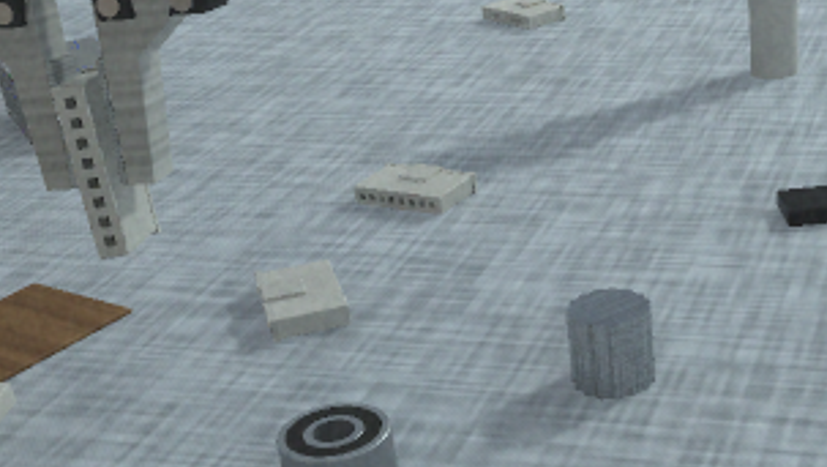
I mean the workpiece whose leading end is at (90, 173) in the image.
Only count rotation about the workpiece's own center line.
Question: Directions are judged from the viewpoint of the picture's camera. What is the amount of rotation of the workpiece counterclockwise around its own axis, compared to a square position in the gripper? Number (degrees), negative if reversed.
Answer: 4

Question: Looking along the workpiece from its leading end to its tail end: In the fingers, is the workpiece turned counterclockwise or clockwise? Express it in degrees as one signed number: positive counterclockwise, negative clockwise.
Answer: 4

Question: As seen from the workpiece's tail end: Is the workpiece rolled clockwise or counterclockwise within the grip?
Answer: Clockwise

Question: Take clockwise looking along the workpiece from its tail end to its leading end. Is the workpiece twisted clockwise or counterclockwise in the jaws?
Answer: Clockwise
